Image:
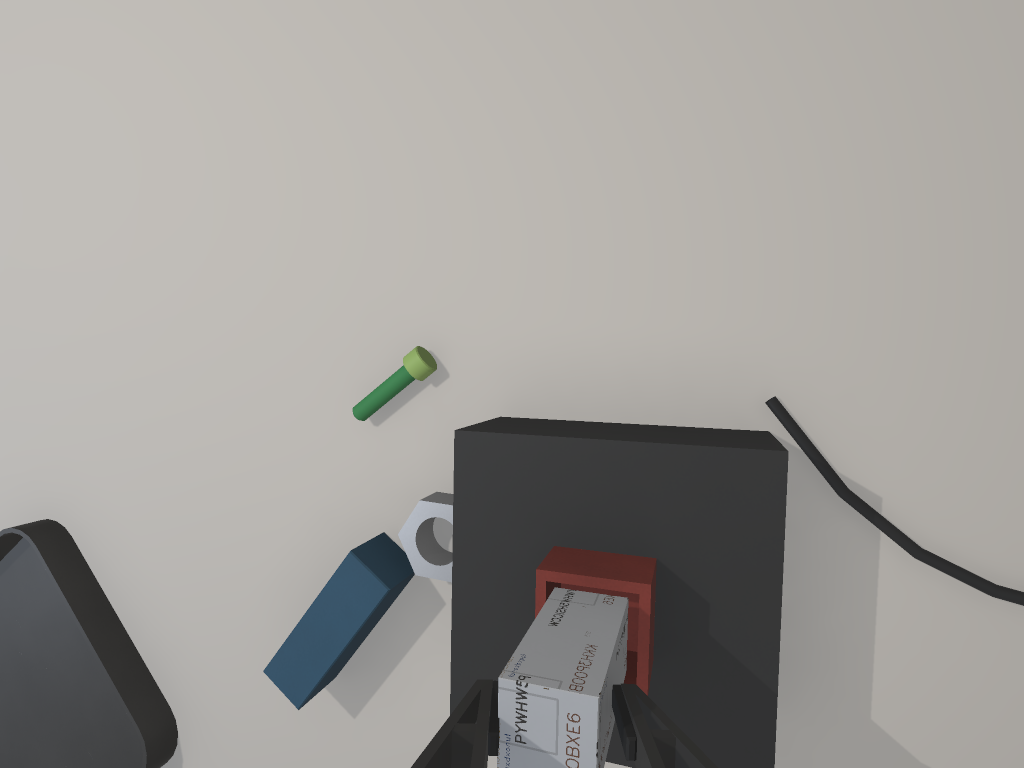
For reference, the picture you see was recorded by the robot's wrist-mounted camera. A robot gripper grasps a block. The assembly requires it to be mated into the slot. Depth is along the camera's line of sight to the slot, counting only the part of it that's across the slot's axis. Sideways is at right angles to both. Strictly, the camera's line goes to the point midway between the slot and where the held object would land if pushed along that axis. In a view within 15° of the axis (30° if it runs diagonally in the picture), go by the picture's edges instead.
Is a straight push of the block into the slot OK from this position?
Yes. It's lined up and straight, so slide it straight in.

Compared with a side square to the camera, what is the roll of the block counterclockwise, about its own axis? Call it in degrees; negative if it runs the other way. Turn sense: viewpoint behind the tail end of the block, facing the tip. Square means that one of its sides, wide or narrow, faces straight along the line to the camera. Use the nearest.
19.1

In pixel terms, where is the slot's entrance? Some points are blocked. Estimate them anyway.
[590, 633]

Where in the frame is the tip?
[590, 628]

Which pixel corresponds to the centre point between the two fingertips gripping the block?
[556, 691]

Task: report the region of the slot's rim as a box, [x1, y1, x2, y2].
[544, 581, 639, 687]

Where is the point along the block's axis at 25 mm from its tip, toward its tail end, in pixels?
[572, 673]

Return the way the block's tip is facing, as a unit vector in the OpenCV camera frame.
[0.30, -0.04, 0.95]

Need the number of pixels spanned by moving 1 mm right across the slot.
3.6

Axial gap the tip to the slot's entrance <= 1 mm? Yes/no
yes

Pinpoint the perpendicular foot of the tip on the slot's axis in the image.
[590, 633]

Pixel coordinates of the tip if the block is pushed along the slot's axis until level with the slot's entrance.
[590, 628]
